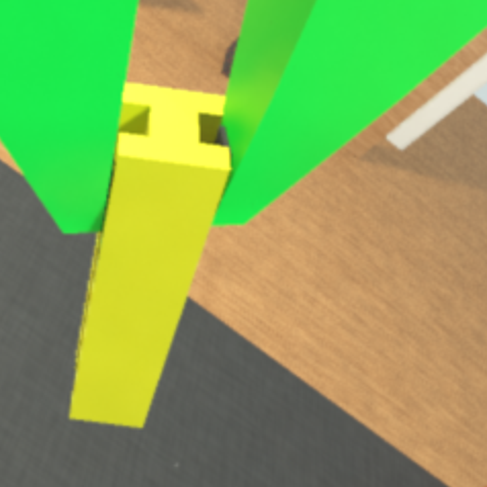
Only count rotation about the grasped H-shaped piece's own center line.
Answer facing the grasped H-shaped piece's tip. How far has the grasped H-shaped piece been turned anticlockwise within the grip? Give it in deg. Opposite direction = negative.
9.9

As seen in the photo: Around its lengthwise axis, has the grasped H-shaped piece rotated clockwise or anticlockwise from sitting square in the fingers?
clockwise

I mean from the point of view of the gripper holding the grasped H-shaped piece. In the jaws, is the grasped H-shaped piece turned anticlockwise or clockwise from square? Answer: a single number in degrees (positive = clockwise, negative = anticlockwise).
9.9

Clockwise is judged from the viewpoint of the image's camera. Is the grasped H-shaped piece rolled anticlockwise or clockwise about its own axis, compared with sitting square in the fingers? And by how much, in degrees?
9.9° clockwise
